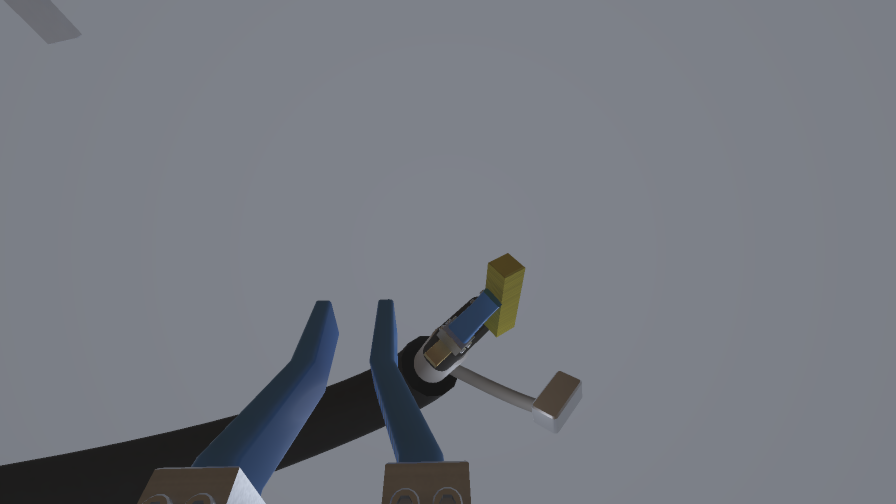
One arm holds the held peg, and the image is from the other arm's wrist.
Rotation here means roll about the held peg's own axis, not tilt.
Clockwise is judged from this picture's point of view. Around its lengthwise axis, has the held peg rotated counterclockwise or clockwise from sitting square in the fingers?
clockwise
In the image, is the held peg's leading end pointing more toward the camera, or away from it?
toward
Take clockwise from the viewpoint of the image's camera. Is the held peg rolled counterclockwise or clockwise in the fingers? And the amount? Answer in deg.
14° clockwise
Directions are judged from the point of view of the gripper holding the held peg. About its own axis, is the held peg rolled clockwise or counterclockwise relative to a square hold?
counterclockwise
